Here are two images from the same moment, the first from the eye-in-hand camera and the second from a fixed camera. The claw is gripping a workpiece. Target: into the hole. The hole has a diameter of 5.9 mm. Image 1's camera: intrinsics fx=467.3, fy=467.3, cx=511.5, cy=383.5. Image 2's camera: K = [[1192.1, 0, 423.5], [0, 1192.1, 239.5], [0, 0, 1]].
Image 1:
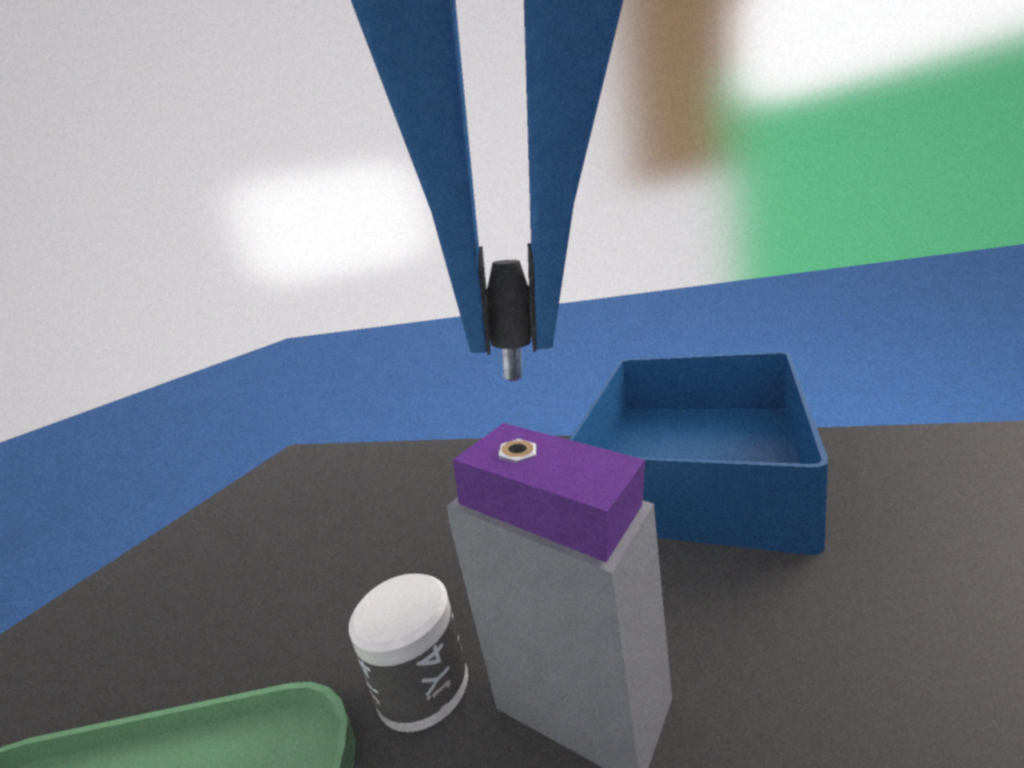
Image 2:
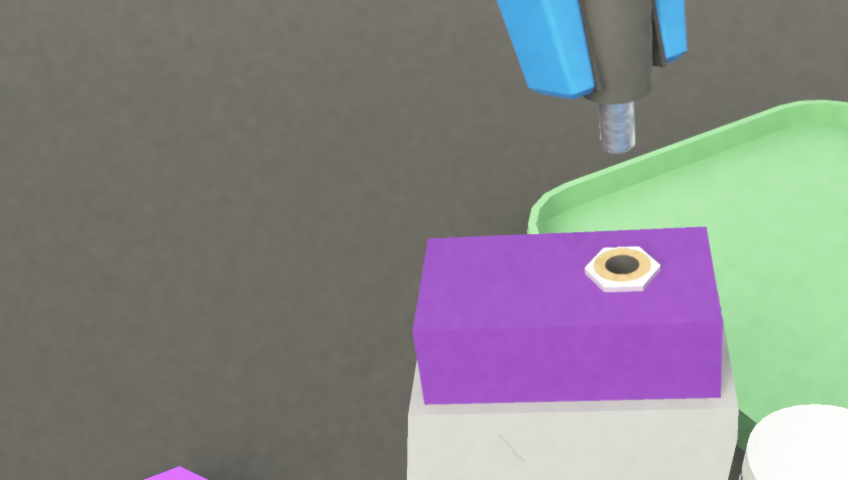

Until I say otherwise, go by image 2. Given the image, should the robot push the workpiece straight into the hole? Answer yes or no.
Yes. It's lined up and straight, so push it straight in.
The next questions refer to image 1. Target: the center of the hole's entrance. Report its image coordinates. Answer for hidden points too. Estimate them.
[517, 448]
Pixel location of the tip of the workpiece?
[513, 378]
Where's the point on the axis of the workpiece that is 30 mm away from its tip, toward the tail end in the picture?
[506, 274]
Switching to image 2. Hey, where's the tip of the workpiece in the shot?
[617, 147]
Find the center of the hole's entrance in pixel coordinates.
[622, 264]
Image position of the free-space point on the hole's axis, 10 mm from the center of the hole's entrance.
[620, 216]
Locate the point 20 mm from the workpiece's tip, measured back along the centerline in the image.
[613, 34]
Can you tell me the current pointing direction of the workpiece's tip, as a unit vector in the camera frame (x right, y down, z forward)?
[0.12, 0.82, 0.56]
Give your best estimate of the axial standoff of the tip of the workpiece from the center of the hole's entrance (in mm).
23.4 mm
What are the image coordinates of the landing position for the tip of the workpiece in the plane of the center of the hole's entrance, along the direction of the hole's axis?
[621, 264]
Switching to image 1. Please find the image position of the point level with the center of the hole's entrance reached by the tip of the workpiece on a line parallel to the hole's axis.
[517, 448]
